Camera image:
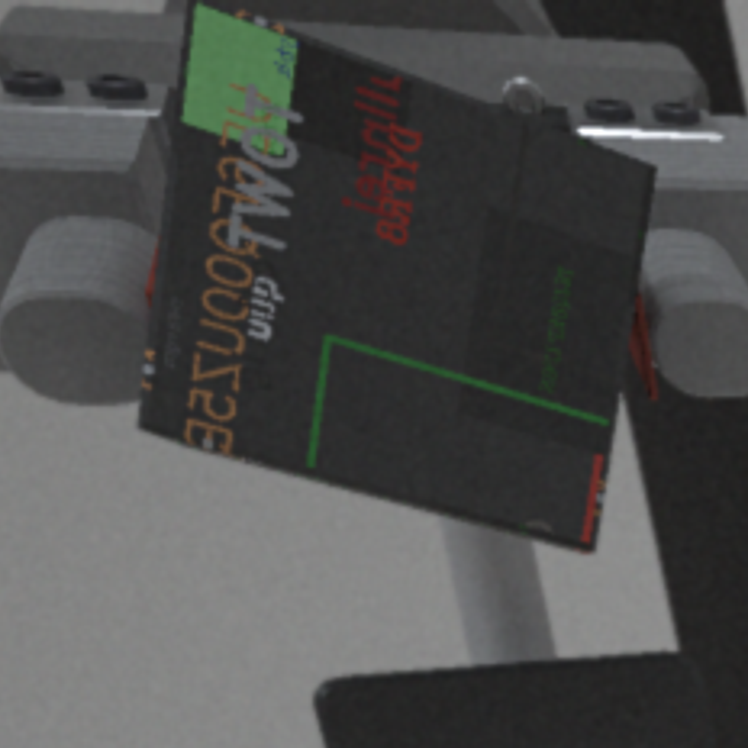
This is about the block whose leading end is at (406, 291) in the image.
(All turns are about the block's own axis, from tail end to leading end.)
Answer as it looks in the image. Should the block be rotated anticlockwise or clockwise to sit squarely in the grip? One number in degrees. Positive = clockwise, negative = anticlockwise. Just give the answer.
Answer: -19

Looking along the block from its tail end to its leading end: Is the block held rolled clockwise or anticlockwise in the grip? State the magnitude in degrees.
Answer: anticlockwise, 19 deg

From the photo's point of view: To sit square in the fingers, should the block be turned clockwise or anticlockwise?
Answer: anticlockwise
